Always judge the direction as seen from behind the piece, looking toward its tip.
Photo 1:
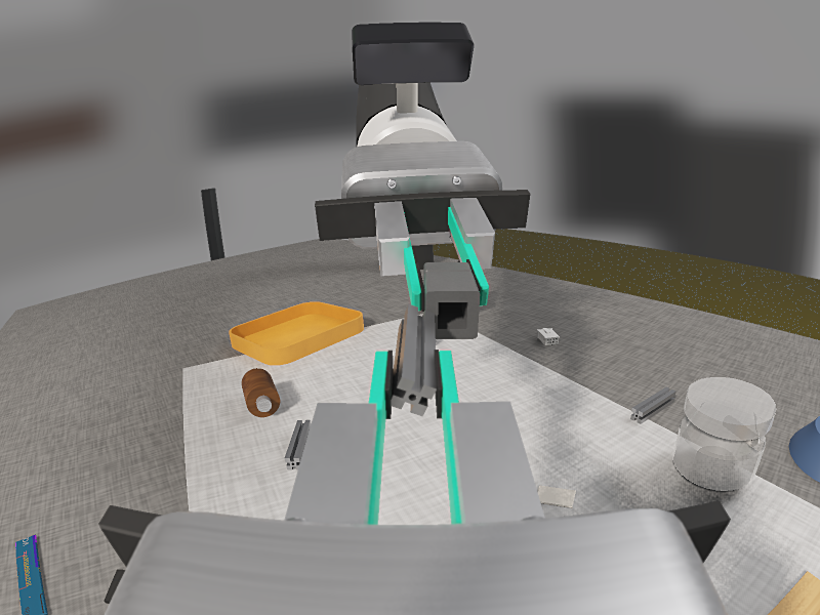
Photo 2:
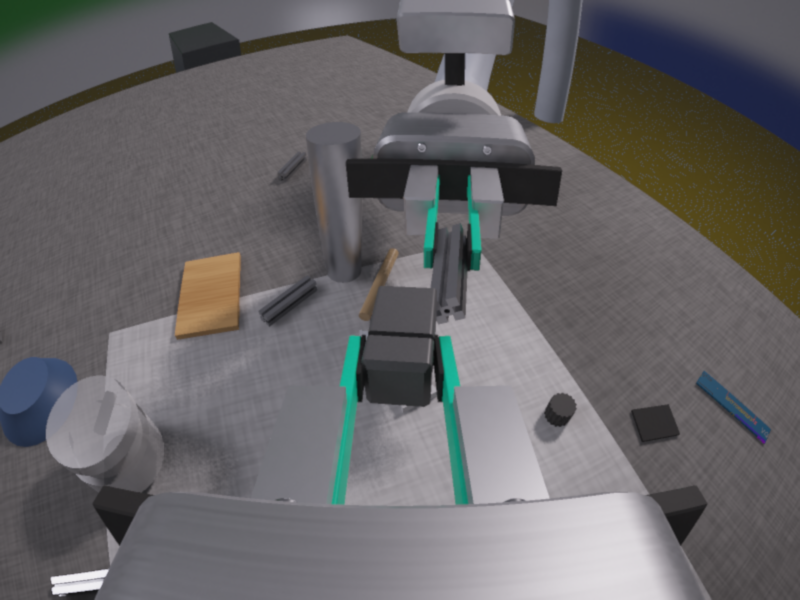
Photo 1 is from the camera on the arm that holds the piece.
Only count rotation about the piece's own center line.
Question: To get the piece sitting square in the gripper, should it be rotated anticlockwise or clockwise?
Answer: Anticlockwise
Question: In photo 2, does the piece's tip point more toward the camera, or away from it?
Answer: Toward
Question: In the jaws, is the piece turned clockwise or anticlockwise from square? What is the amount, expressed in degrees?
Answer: Clockwise, 22.0°
